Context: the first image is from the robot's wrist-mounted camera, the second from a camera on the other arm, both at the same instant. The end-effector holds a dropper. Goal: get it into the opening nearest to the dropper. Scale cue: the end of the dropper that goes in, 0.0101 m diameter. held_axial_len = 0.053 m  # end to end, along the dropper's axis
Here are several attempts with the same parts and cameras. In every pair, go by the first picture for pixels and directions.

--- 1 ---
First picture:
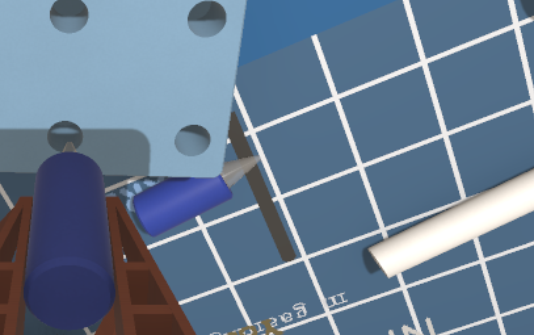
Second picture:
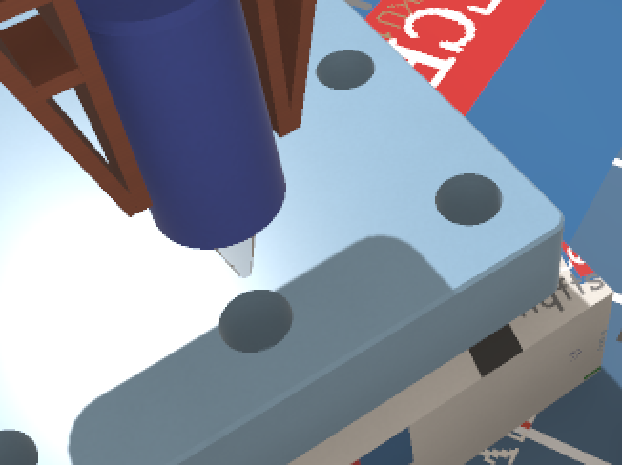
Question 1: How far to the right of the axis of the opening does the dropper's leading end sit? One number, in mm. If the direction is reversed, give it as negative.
1
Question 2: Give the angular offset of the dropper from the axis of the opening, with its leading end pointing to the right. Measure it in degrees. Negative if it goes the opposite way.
0
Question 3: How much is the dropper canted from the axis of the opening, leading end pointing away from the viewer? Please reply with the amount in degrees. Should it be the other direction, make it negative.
0
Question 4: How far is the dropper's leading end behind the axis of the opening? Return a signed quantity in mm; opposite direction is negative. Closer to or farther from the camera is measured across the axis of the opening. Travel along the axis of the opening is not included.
-2
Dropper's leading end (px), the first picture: x=69, y=144
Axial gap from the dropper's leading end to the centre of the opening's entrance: 8 mm

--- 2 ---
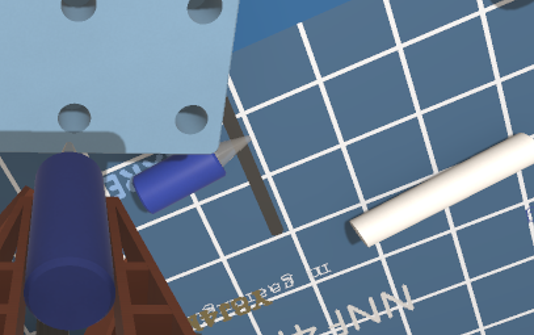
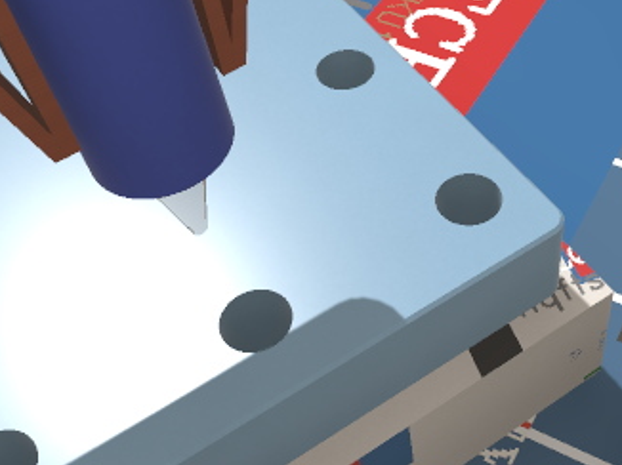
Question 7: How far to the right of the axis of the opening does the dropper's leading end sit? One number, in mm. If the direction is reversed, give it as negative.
-2
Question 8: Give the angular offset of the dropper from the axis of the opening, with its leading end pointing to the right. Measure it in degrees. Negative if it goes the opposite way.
2
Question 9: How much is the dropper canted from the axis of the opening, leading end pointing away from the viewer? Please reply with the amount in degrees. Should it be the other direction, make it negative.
1
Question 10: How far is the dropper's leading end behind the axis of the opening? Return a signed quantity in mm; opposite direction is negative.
-3
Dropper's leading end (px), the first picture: x=69, y=144
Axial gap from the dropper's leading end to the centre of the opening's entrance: 21 mm

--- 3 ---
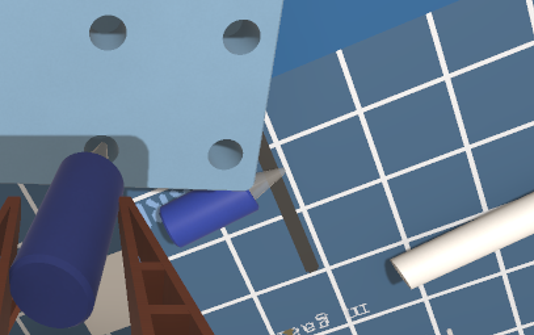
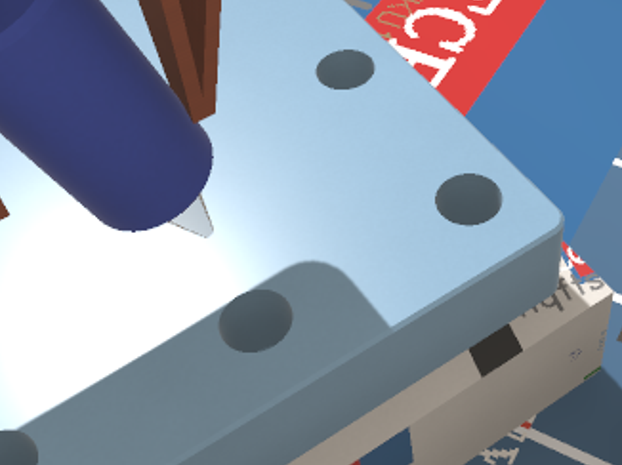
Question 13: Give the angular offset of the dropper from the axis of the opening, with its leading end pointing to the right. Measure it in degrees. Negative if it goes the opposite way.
15
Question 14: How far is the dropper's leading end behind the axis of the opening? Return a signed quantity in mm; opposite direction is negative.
-9
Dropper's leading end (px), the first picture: x=103, y=145
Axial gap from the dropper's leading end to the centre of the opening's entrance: 12 mm

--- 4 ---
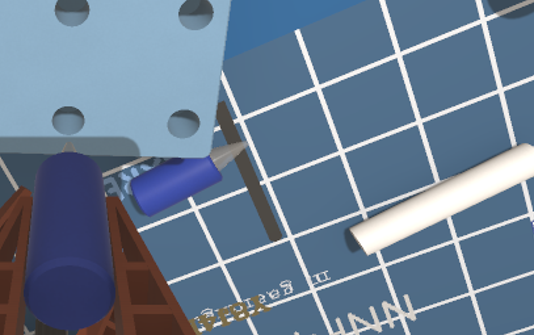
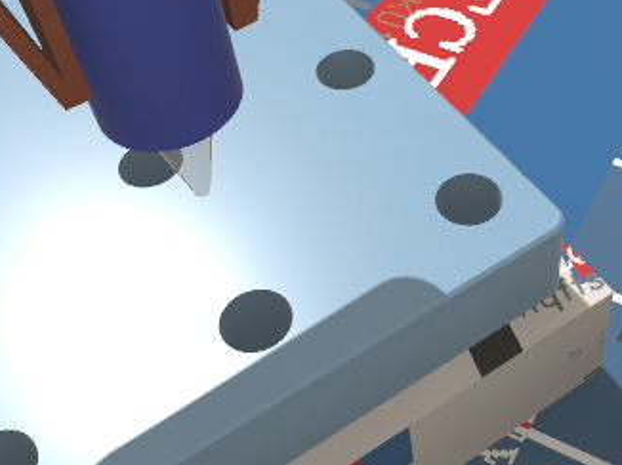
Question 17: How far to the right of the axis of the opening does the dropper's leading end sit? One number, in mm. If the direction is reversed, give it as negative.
0
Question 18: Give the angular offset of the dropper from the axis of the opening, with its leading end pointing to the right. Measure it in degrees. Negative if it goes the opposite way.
0
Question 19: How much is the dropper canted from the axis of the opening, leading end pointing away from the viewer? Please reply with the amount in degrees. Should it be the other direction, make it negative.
0
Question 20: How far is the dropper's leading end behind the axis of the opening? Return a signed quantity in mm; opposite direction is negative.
-6
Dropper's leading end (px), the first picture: x=69, y=144
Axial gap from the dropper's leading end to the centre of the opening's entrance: 24 mm

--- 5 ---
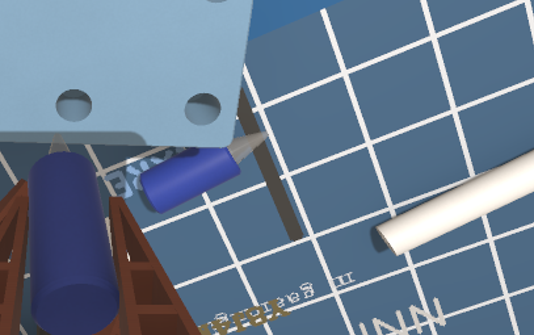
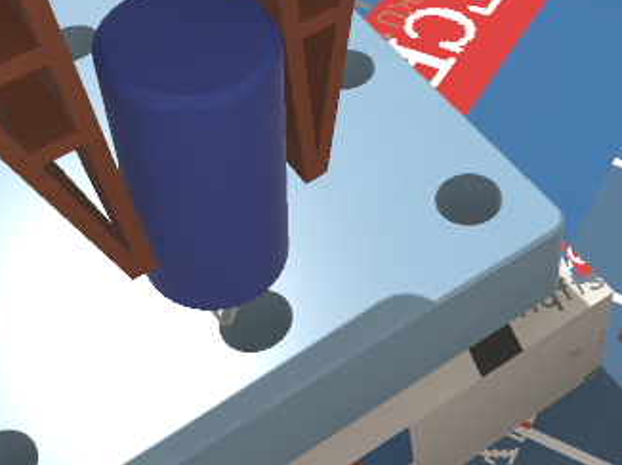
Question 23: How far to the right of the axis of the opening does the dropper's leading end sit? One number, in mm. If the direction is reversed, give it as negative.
-5
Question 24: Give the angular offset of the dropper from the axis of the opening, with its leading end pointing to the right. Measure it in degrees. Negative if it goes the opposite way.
-5
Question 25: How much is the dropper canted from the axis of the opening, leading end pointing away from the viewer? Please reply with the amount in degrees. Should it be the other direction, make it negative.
-7
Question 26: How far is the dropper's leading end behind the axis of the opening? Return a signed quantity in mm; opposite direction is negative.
4
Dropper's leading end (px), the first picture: x=57, y=135
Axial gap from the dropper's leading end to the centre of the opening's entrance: 10 mm

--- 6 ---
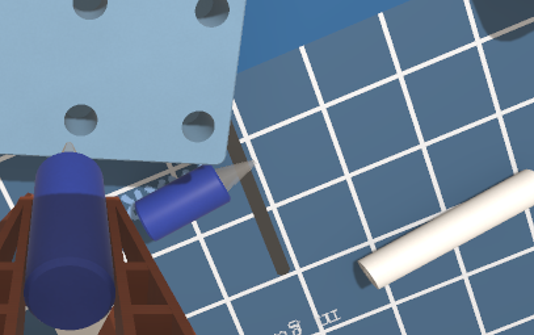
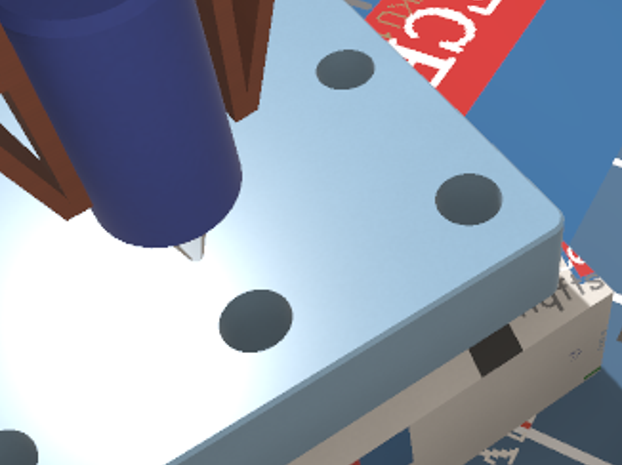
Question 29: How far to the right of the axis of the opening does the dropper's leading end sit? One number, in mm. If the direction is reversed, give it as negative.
-5
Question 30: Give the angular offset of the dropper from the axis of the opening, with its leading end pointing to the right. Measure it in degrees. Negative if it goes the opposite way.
3
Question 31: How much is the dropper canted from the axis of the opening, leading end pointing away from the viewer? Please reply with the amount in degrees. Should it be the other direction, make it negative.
-7
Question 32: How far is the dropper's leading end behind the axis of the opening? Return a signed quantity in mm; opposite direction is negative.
-1
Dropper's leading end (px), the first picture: x=69, y=144
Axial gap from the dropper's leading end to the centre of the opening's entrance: 20 mm
